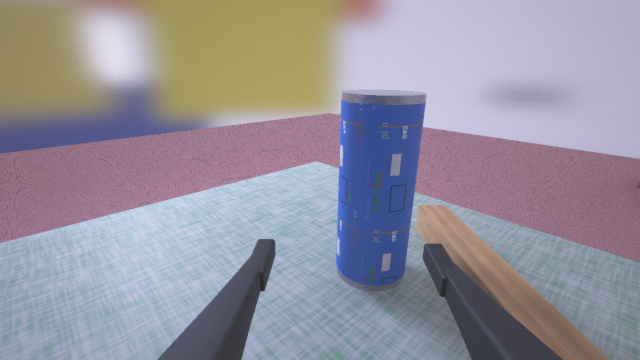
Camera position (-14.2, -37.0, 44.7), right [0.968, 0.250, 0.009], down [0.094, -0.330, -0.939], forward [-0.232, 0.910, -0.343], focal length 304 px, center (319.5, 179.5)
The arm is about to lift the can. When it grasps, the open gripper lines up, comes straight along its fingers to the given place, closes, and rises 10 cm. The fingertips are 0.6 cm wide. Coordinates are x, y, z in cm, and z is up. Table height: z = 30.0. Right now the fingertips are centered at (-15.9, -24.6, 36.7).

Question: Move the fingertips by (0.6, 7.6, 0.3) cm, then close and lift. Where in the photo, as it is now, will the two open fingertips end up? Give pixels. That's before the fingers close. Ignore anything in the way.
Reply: (324, 187) and (425, 189)

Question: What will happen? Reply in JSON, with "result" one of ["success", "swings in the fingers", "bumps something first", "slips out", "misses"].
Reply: {"result": "success"}

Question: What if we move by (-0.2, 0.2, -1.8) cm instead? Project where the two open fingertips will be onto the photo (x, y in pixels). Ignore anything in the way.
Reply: (274, 276) and (414, 280)

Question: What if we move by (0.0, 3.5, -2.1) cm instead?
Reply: (298, 246) and (415, 249)

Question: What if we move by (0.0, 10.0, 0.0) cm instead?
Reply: (324, 179) and (415, 181)

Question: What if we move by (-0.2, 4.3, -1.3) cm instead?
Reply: (300, 228) and (413, 231)
